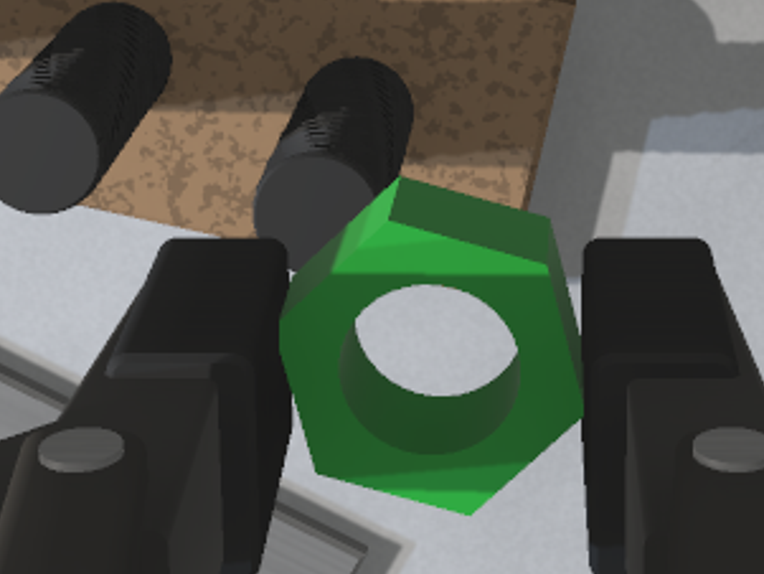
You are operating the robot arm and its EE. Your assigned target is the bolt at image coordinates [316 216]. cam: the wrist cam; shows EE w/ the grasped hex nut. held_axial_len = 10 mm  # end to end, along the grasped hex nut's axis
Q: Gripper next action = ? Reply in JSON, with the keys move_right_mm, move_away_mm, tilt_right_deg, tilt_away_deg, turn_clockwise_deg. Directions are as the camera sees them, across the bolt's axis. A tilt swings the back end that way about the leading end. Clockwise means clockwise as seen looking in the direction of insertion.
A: {"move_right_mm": -11.6, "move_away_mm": 7.7, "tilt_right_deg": 0, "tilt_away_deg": 0, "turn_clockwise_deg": 0}
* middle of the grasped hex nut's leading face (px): (439, 316)
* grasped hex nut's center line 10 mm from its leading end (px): (429, 369)
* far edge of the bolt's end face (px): (299, 275)
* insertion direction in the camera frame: [0.04, -0.25, 0.97]
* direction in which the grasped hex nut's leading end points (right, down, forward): [0.03, -0.24, 0.97]
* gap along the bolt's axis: 0.0335 m
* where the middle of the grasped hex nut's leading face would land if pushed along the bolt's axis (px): (468, 173)
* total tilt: 0°
